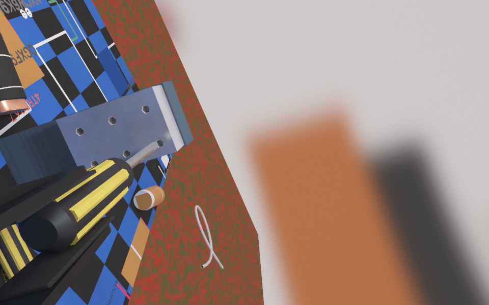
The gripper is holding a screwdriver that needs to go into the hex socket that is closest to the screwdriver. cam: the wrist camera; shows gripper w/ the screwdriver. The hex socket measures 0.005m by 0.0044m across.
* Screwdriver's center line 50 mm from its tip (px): (127, 166)
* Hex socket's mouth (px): (159, 143)
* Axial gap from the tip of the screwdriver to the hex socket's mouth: 9 mm
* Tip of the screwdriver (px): (155, 145)
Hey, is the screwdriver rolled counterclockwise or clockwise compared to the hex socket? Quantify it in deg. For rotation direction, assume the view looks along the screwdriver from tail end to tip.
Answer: Can't tell exactly from this view: somewhere between 23° clockwise and 11° counterclockwise. A closer look or another angle would help.
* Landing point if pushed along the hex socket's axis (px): (159, 141)
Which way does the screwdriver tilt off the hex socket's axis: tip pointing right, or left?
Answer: Left
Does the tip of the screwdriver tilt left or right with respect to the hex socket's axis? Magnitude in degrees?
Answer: Left, 4°
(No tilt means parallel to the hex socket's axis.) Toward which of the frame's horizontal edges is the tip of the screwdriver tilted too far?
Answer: Toward the bottom edge
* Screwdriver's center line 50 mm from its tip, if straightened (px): (120, 169)
